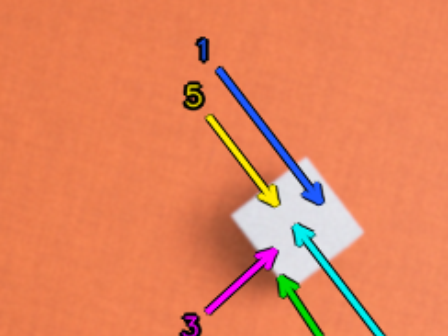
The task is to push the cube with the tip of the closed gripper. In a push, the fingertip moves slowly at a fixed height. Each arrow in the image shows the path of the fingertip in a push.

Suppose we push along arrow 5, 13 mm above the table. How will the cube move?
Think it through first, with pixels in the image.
The push goes from (209, 117) to (275, 203).
In the image, it goes mostly down.
The center of mass is at (297, 228).
The push's line passes through the center of mass.
Pushing down, through the center of mass, slides it with almost no turn.
Answer: It slides along with almost no turn.
